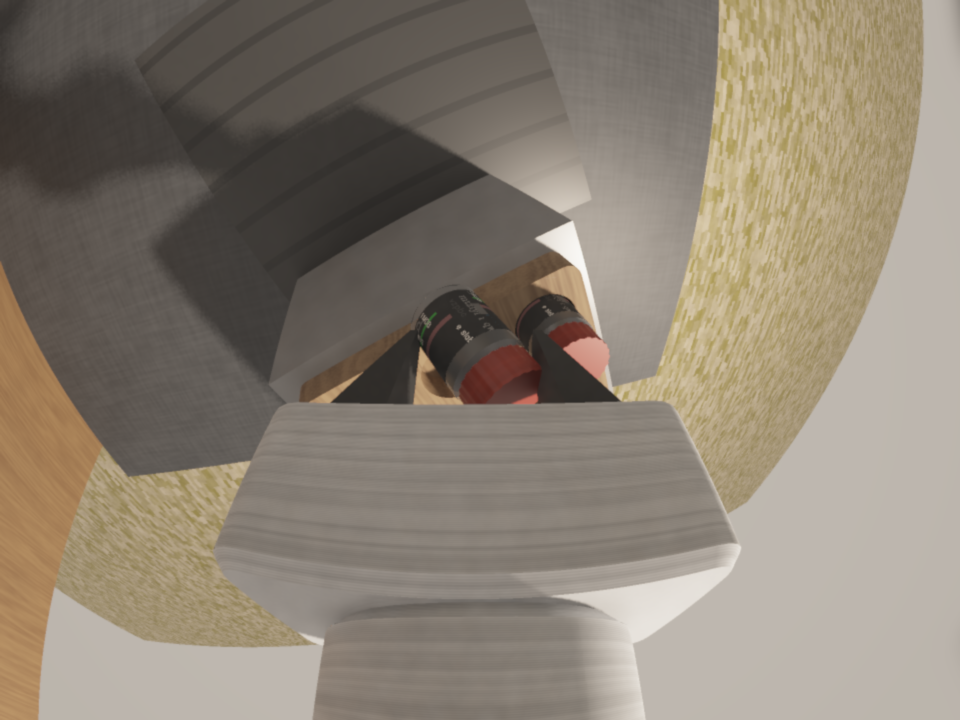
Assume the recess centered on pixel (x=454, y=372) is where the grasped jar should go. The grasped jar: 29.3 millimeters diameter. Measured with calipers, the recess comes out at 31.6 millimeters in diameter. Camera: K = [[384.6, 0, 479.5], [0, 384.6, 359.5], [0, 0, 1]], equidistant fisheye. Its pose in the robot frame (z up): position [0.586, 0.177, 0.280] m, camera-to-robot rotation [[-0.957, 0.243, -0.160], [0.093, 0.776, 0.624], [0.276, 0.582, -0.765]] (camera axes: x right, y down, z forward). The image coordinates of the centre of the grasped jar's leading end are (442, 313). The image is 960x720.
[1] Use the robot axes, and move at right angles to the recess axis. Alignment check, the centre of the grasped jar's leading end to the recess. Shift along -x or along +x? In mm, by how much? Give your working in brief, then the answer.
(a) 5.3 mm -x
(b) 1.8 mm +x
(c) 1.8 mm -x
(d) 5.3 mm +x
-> Move right ≈ -4.0 mm, along [-0.99, -0.16, 0.00]
Move farther from the camera ≈ 35.8 mm, along [-0.16, 0.99, 0.00]
x: -4.0 × -0.99 + 35.8 × -0.16 = -1.8 mm
=> c
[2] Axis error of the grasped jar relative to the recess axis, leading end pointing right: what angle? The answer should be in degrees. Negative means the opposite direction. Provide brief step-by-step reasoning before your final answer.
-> Leading end at (442, 313)
30 mm back along its center line: (483, 363)
If it were straight, that would be at (460, 357)
The difference has a component of 20.4 px right
At about 2.96 px/mm, that's 20.4 / 2.96 = 6.9 mm
Its rear end leans asin(6.9 / 30) = 13° that way, so its leading end points left
=> -13
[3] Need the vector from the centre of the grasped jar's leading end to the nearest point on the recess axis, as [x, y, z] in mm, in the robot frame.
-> [-1.6, 36.0, 0.0]
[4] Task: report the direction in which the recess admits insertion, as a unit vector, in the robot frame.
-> [0.00, 0.00, -1.00]
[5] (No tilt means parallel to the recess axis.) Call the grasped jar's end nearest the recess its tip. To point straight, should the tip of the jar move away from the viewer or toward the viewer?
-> away
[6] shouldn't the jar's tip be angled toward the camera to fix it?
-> no
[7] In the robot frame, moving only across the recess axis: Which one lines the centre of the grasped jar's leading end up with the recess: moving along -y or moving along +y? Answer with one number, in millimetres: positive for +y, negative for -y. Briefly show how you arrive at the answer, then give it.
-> Move right ≈ -4.0 mm, along [-0.99, -0.16, 0.00]
Move farther from the camera ≈ 35.8 mm, along [-0.16, 0.99, 0.00]
y: -4.0 × -0.16 + 35.8 × 0.99 = 36.1 mm
=> 36.1
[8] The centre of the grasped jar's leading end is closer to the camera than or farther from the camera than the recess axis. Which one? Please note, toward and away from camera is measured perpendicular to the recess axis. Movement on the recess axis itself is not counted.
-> closer
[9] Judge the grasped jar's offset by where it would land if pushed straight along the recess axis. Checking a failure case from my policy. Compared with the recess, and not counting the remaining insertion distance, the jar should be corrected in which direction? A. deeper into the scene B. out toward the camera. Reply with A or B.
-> A
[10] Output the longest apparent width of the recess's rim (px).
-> 68
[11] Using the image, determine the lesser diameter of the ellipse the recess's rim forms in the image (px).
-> 52
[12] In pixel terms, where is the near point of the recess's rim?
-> (444, 346)
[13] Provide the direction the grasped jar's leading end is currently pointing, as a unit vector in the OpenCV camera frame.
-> [-0.54, -0.66, 0.53]
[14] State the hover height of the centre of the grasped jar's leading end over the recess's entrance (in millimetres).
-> 6.3
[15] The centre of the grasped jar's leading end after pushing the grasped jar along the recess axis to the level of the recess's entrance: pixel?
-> (439, 305)
